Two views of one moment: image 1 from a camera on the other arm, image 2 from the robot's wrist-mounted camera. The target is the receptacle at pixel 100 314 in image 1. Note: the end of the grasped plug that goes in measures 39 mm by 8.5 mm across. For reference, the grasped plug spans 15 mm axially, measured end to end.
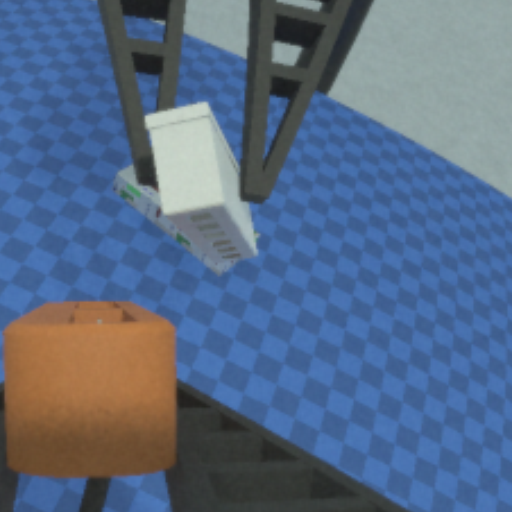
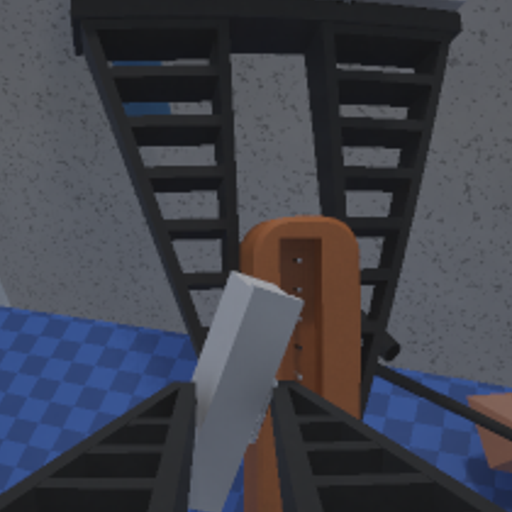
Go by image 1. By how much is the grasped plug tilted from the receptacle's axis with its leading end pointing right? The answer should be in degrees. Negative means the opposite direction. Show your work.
Leading end at (218, 239)
10 mm back along its center line: (208, 181)
If it were straight, that would be at (216, 177)
The difference has a component of 7.4 px left
At about 6.12 px/mm, that's 7.4 / 6.12 = 1.2 mm
Its back end leans asin(1.2 / 10) = 7° that way, so its leading end points right
=> 7

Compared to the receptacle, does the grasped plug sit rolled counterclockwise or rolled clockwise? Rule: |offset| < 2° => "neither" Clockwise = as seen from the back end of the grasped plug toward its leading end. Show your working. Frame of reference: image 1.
Across its leading end, its midline runs from (192, 243) to (244, 234)
Matched to the receptacle, that would run from (192, 241) to (243, 236)
So it's rolled about 20° clockwise
=> Clockwise

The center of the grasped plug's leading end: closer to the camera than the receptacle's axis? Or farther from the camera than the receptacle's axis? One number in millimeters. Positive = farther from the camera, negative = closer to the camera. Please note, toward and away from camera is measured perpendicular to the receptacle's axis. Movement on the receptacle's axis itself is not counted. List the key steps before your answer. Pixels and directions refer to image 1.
Image 1: leading end at (218, 239), receptacle at (100, 314)
Image 2: leading end at (215, 375), receptacle at (301, 334)
Let g be the gap along the axis, d the offset away from image 1's camera, and s the offset to the right in image 1
s ≈ 18.6 mm
In image 1 it looks 11.9 mm out along the axis: 1.0 g + 0.05 d = 11.9
In image 2 it looks 13.4 mm across the axis (down is positive): 0.94 d + 0.34 s = 13.4
Solving: g = 11.5 mm, d = 7.5 mm
=> 7.5

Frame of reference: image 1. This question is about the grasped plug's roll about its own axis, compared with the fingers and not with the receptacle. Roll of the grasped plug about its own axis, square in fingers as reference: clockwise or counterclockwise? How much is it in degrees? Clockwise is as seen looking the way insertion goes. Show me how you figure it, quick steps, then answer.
Across its leading end, its midline runs from (192, 243) to (244, 234)
Square in the fingers, that would run from (192, 241) to (243, 237)
So it's rolled about 22° clockwise
=> Clockwise, 22°

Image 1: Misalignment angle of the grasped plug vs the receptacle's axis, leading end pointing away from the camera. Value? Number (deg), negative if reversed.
-11

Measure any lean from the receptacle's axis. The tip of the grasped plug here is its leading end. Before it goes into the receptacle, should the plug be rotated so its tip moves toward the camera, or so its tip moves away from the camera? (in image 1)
It should be rotated so its tip moves away from the camera.
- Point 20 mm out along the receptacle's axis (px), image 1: (97, 183)
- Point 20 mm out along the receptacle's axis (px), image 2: (329, 347)
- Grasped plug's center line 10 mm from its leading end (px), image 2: (229, 396)
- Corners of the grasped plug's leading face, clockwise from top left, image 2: (230, 270), (273, 283), (201, 472), (160, 463)
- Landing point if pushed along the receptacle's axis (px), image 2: (208, 366)
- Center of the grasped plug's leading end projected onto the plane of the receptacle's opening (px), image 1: (219, 311)

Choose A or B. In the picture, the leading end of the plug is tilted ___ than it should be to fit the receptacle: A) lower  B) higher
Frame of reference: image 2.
B
